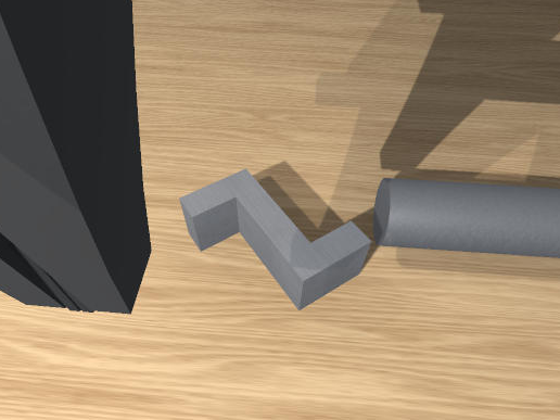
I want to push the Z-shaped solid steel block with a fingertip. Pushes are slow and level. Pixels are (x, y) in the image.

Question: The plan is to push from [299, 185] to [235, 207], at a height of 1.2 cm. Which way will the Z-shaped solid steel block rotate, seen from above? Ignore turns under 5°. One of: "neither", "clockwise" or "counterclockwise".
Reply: counterclockwise
